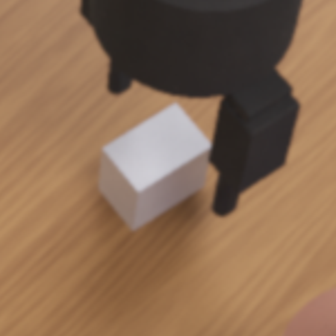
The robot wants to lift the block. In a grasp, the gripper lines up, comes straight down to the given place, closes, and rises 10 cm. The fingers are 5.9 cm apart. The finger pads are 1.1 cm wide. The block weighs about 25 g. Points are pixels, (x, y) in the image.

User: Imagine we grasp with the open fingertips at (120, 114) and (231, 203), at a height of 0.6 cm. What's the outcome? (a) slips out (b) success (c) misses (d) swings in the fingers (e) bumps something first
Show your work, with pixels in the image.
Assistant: Way in: clear.
The fingers overlap it by 2.7 cm from their tips.
Width at the pads: 2.3 cm
Once gripped, the pads press on it about 5° from head-on.
Weight: about 25 g
Center of mass: (154, 167), 1.5 cm horizontally from the middle of where it's gripped
The pads can hold that.
Answer: b
